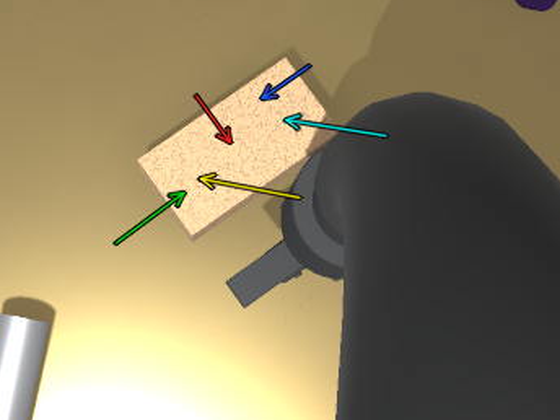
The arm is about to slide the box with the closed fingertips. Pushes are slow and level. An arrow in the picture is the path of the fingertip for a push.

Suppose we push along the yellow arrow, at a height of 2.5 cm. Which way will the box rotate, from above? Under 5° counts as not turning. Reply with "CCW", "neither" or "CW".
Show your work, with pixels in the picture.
The push goes from (300, 197) to (200, 178).
In the picture, it goes mostly left.
The center of mass is at (237, 151).
The push's line passes below the center of mass.
Pushing left, below the center of mass, turns it clockwise.
Answer: CW
